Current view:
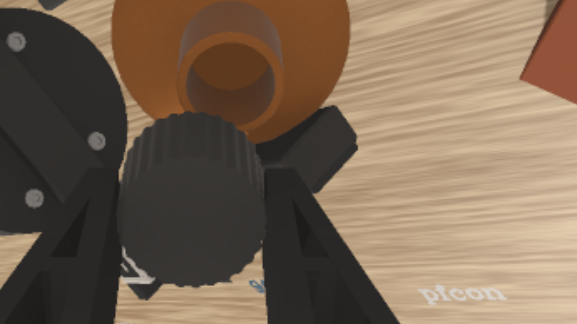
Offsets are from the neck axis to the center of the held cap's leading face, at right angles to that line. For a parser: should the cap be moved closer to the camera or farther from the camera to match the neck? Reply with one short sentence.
It should be moved closer to the camera.

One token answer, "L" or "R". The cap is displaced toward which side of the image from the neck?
L

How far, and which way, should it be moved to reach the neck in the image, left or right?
5.4 mm right
